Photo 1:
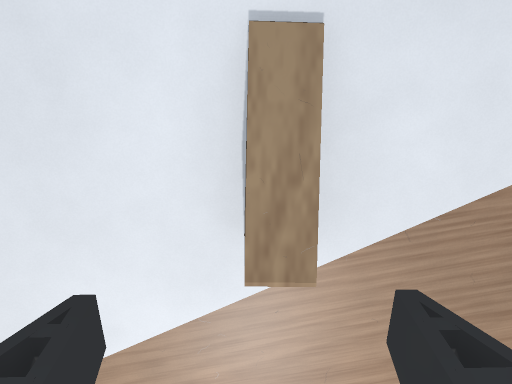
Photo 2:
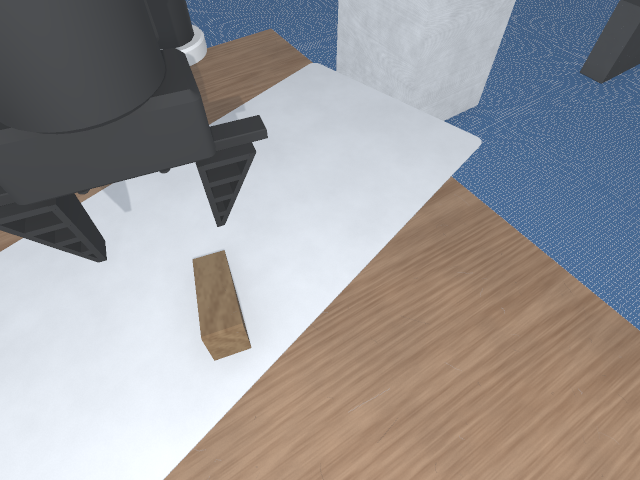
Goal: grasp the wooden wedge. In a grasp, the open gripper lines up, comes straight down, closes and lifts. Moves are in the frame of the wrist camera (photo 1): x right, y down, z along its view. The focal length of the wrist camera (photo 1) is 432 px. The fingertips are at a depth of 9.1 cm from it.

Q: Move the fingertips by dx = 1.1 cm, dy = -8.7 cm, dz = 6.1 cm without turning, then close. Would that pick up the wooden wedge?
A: No.
